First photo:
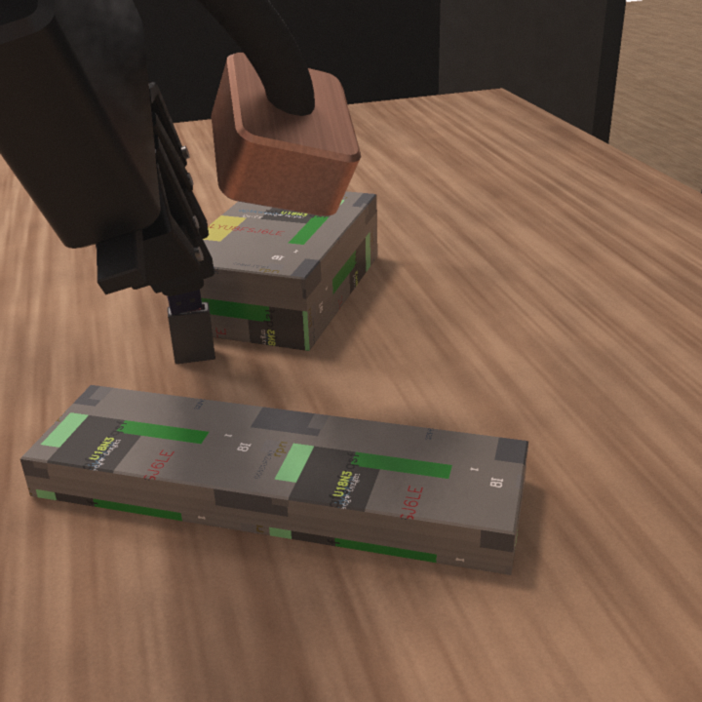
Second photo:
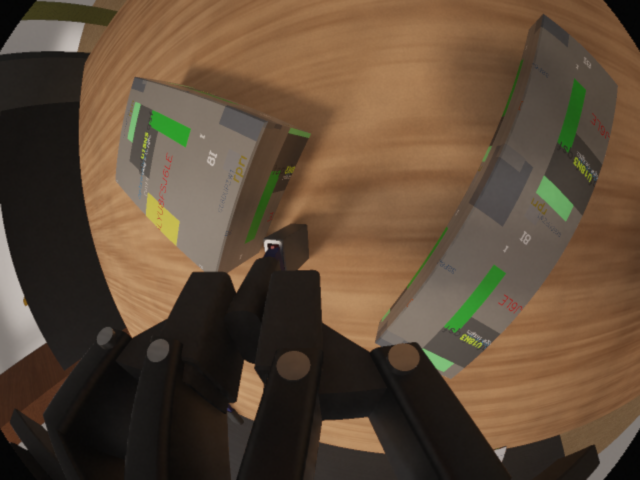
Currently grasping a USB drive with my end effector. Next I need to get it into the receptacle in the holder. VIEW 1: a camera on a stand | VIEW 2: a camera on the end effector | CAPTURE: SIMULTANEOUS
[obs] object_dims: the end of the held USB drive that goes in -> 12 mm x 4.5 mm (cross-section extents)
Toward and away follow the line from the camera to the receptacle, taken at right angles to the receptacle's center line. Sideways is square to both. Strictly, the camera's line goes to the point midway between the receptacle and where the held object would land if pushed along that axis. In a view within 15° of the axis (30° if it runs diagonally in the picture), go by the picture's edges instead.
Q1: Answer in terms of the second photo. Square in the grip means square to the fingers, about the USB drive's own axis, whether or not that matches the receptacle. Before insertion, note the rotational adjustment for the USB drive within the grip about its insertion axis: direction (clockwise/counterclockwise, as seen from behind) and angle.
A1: Clockwise, 8°

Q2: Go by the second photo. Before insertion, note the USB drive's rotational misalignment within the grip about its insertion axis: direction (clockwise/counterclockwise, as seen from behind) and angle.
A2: Counterclockwise, 8°

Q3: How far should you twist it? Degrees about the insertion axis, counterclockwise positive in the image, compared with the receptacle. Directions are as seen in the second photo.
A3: -8

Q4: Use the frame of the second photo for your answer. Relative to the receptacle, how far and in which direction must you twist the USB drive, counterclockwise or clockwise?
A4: Twist it 8° clockwise.

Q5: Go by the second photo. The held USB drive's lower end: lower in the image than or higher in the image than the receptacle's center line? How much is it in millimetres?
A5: lower, 1.5 mm

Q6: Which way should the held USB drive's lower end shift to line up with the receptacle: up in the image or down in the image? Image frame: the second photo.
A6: up

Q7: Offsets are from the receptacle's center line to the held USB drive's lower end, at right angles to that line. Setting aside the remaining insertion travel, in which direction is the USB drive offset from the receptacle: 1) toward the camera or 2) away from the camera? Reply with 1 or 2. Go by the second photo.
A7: 1

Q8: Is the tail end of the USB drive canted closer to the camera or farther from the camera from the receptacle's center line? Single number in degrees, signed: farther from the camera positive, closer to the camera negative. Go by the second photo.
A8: -16

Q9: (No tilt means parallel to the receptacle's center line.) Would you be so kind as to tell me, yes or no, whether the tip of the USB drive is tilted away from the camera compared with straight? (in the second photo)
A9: Yes

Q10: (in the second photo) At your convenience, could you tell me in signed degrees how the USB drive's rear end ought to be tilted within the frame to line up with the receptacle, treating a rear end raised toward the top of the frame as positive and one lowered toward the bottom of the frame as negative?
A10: +13°

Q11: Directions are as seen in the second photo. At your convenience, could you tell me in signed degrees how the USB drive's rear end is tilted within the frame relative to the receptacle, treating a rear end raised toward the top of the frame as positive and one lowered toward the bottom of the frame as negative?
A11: -13°
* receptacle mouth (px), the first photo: (188, 308)
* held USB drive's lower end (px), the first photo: (186, 307)
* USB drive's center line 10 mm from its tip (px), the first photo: (182, 289)
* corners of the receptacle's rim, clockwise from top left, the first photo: (171, 307), (204, 303), (205, 309), (171, 313)
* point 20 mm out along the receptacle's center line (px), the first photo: (181, 261)
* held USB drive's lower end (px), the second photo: (277, 263)
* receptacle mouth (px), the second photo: (274, 260)
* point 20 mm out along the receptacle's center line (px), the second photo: (241, 285)
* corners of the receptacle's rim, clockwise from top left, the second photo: (266, 242), (279, 243), (283, 277), (270, 275)
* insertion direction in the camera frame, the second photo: [0.34, -0.30, 0.89]
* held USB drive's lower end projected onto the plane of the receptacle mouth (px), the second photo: (278, 262)
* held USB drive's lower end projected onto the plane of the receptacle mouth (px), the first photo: (186, 310)
